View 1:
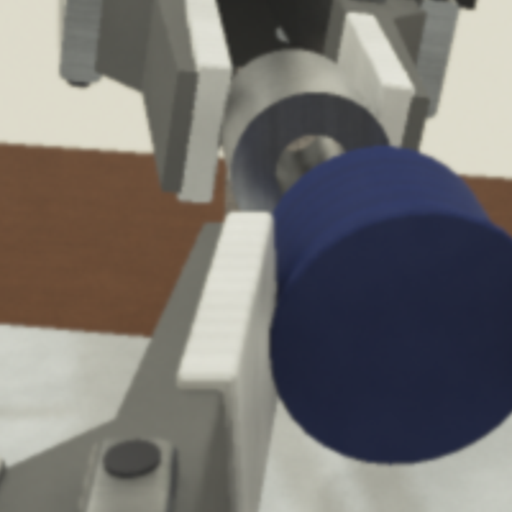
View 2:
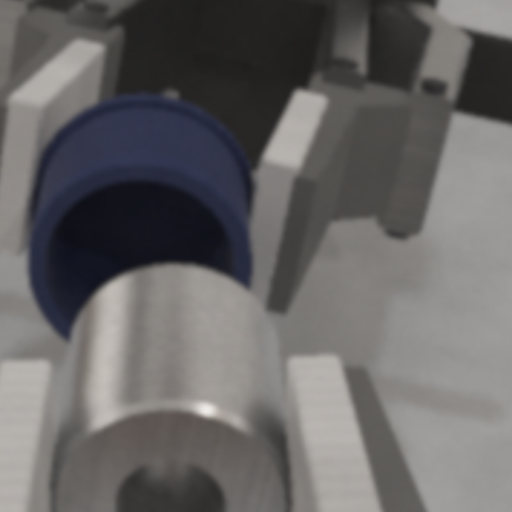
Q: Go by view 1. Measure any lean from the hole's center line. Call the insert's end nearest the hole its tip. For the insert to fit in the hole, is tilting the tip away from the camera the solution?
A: Yes
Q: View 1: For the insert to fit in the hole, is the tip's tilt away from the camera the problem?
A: No
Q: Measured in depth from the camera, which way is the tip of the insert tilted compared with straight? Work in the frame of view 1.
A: Toward the camera
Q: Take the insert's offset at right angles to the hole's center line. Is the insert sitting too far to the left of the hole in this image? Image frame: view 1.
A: Yes
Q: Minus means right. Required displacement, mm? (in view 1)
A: -4 mm
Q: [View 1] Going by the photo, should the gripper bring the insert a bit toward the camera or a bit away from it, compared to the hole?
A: A bit away from the camera, 3 mm.
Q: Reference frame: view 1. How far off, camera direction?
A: 3 mm too close to the camera.
